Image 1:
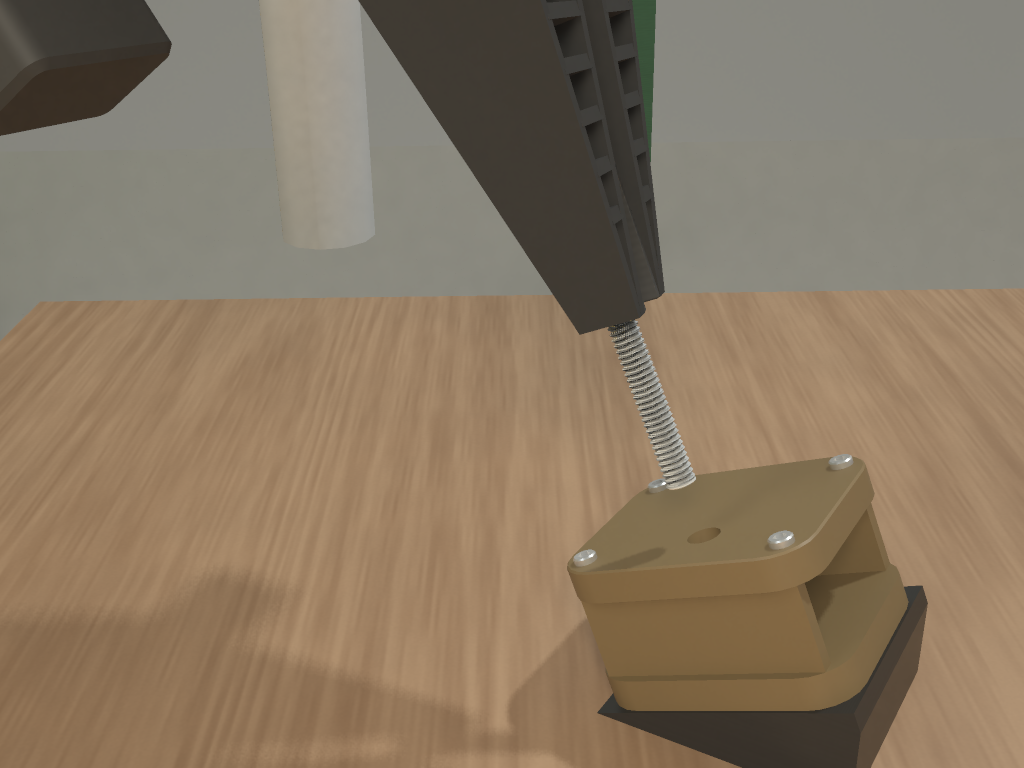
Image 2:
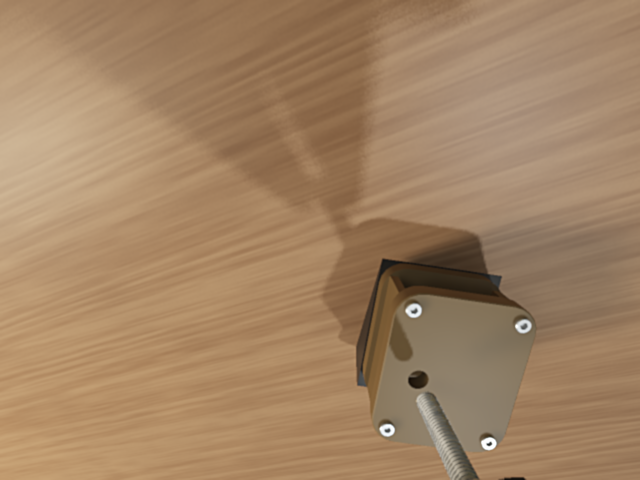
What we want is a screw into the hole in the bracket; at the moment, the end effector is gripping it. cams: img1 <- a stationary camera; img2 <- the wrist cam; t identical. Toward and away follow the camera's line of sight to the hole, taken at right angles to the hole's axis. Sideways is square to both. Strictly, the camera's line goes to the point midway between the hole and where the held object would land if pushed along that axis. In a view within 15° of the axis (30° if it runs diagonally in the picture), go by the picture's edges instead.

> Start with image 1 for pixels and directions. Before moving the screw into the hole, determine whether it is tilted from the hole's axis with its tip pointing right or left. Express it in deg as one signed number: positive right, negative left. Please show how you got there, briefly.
Tip at (681, 483)
30 mm back along its center line: (626, 337)
If it were straight, that would be at (631, 337)
The difference has a component of 4.1 px left
At about 5.43 px/mm, that's 4.1 / 5.43 = 0.8 mm
Its rear end leans asin(0.8 / 30) = 2° that way, so its tip points right
Answer: 2
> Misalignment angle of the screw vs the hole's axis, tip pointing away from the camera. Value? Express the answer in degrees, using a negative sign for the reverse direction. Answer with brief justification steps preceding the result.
If it were straight, the screw would be seen about 72° from end-on
It's seen about 74° from end-on
Its rear end leans 74 - 72 = 2° away from the camera, so its tip points toward the camera
Answer: -2
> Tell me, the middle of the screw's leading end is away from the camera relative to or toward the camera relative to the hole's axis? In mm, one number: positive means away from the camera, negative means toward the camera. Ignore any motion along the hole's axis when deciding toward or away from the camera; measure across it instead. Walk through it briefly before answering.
Image 1: tip at (681, 483), hole at (703, 535)
Image 2: tip at (426, 400), hole at (418, 379)
Let g be the gap along the axis, d the offset away from image 1's camera, and s the offset to the right in image 1
s ≈ -0.7 mm
In image 1 it looks 10.5 mm out along the axis: 0.93 g + 0.36 d = 10.5
In image 2 it looks -0.1 mm across the axis (right is positive): 1.0 d = -0.1
Solving: g = 11.3 mm, d = -0.1 mm
Answer: -0.1
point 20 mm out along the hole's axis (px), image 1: (671, 440)
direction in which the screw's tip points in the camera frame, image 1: [0.36, 0.92, 0.15]
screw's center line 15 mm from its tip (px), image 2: (443, 434)
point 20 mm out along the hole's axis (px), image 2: (435, 422)
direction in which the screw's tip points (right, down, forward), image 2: [-0.03, -0.20, 0.98]
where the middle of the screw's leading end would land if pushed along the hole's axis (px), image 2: (417, 378)
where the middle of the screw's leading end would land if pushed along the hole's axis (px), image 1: (700, 536)
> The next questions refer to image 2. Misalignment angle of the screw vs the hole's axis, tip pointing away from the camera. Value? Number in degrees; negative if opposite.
1
